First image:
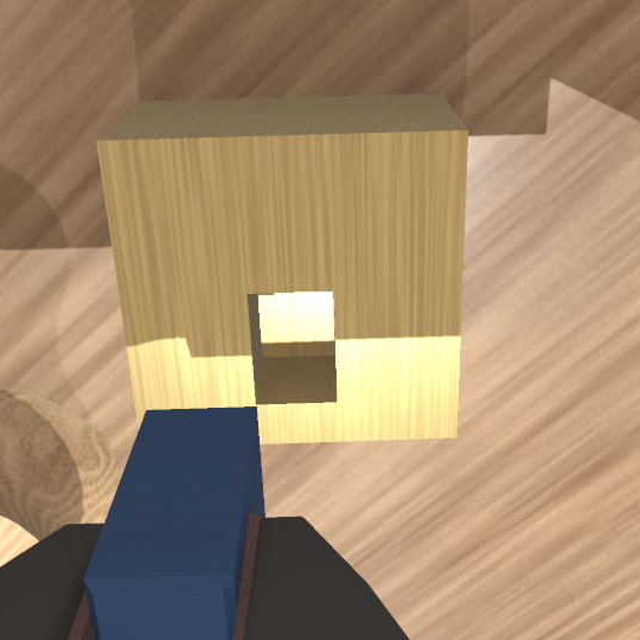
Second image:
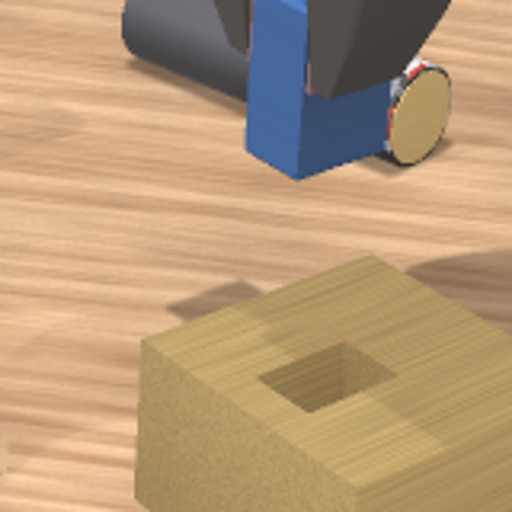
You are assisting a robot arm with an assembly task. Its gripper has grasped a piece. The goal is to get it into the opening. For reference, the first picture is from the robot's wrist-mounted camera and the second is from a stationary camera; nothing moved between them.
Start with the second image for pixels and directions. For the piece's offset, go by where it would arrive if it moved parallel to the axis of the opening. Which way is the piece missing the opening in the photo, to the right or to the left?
It's missing it to the left.
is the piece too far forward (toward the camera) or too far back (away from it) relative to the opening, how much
too far back, 6.7 mm
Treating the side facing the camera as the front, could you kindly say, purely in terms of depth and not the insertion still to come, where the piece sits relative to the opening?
Behind it
